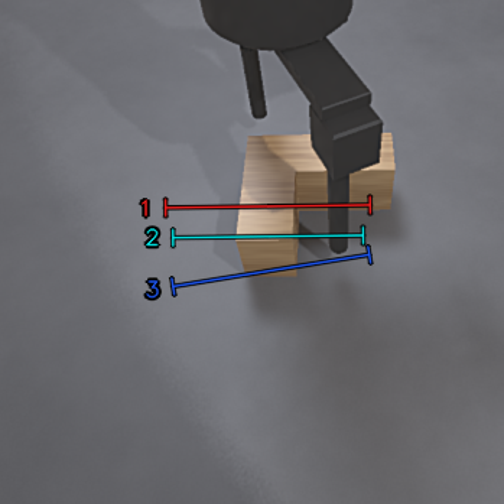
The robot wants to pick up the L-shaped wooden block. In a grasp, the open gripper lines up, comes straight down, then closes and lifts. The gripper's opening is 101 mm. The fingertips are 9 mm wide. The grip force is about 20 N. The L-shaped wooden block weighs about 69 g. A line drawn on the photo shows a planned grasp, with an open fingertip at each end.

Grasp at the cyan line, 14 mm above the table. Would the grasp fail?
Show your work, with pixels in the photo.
Open fingertips: (173, 237) and (363, 235)
Way in: clear.
The fingers overlap it by 20 mm from their tips.
Width at the pads: 26 mm
Once gripped, the pads press on it head-on.
Weight: about 69 g
Center of mass: (303, 190), 34 mm horizontally from the middle of where it's gripped
The pads can hold that.
Answer: No
